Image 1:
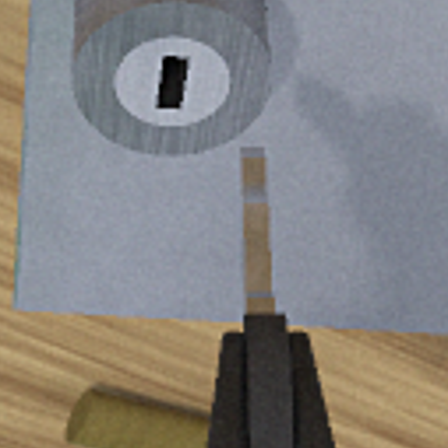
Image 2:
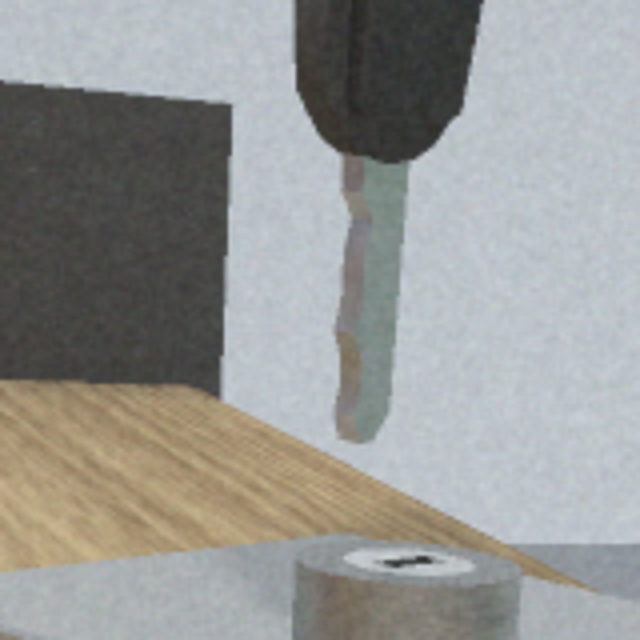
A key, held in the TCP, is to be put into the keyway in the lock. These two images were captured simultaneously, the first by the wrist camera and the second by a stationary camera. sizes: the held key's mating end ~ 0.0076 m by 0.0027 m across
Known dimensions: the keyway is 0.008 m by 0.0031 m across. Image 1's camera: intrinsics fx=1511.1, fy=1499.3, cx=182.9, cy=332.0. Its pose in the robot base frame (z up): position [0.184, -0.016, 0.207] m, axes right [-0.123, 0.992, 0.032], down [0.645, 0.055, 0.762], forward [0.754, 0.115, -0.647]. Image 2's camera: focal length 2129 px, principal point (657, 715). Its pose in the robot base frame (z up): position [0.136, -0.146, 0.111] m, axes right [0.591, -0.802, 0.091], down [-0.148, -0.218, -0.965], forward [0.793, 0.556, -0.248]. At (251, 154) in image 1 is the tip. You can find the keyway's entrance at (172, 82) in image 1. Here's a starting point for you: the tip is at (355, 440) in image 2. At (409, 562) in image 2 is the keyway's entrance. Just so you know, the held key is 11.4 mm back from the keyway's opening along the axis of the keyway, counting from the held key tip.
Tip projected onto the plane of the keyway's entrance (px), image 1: (245, 89)
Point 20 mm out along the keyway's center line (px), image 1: (177, 201)

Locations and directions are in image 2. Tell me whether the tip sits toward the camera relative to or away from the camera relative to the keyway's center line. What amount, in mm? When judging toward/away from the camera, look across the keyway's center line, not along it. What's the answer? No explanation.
6 mm away

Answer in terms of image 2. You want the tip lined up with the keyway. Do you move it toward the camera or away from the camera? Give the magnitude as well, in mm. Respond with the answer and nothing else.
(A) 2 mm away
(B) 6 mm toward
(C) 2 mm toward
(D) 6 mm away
B
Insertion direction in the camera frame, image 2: [-0.09, 0.96, 0.25]
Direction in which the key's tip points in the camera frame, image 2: [-0.11, 0.96, 0.27]
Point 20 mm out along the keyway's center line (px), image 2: (421, 369)
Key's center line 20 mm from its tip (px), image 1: (257, 282)

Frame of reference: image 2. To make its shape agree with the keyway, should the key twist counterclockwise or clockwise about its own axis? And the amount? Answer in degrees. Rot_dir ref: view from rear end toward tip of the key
7 degrees clockwise

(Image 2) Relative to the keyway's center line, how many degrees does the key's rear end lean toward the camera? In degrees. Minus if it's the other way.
2

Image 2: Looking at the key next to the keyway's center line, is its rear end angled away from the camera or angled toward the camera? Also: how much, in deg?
2 degrees toward
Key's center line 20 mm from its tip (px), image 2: (369, 247)
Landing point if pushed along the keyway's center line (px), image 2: (349, 547)
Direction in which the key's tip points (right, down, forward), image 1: [0.00, -0.76, 0.66]

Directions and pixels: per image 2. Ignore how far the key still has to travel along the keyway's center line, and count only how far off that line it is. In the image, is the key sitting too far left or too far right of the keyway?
Left

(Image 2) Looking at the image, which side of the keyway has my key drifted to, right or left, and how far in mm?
Left, 6 mm

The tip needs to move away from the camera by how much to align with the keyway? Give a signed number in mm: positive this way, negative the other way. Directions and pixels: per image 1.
-2

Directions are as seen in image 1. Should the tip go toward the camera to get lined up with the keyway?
Yes
